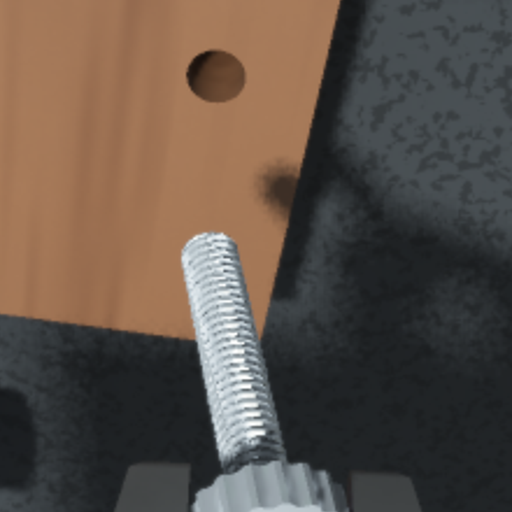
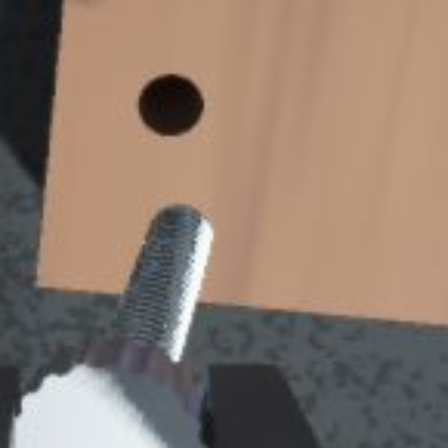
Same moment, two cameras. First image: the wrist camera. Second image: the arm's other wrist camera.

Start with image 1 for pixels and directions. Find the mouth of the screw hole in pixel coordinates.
[216, 76]

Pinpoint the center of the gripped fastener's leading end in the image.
[209, 252]

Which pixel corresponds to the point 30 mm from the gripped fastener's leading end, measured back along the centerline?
[255, 471]

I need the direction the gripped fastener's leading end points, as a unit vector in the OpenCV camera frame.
[-0.18, -0.75, 0.63]

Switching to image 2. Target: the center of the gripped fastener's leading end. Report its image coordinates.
[180, 232]

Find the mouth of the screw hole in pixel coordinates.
[170, 105]

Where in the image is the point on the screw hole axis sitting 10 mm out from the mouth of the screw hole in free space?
[174, 140]

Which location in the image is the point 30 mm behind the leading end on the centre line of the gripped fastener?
[129, 388]

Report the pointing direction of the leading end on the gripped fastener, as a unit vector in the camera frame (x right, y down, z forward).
[0.12, -0.43, 0.89]

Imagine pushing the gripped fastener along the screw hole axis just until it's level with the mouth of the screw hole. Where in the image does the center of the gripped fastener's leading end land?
[168, 102]

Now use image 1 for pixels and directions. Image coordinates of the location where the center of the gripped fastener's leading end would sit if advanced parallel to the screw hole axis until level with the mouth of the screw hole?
[218, 79]

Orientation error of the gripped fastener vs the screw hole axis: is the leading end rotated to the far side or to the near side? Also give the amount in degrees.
near side, 1 deg

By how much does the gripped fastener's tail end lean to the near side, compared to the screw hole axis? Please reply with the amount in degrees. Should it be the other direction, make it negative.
-1

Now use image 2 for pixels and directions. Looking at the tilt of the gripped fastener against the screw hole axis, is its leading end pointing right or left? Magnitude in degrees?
right, 10 deg

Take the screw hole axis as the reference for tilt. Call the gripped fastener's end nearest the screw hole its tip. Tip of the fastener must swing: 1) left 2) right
1
